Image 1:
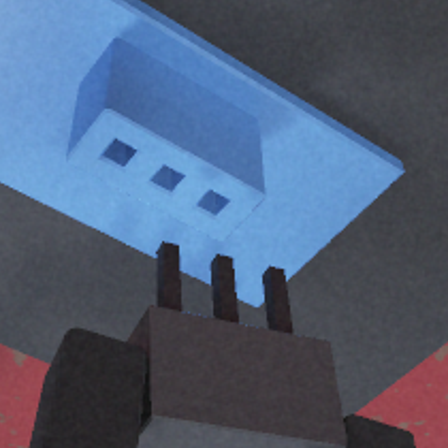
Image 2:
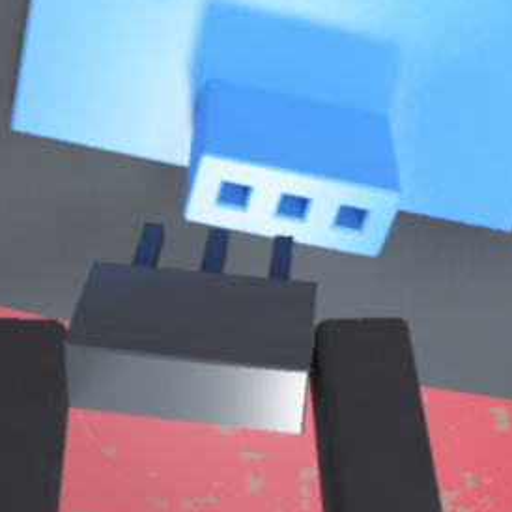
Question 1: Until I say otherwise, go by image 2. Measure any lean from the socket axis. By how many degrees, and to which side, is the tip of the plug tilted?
5° to the right

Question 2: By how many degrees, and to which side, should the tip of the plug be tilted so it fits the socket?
5° to the left

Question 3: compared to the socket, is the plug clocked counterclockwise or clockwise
counterclockwise

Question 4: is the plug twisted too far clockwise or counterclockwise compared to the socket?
counterclockwise

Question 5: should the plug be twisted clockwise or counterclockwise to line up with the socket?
clockwise

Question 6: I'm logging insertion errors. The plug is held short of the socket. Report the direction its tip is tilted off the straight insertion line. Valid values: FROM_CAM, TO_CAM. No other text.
FROM_CAM

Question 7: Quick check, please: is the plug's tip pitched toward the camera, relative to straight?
No

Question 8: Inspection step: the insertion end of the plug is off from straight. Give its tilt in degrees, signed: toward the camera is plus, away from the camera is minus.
-5°

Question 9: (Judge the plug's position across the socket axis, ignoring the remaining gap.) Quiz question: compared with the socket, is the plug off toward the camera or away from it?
Toward it

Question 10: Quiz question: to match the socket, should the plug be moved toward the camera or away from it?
Away from it

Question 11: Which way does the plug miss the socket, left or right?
left

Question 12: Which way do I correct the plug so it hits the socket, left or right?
right

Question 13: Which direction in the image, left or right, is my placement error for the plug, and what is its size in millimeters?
Left, 9.3 mm
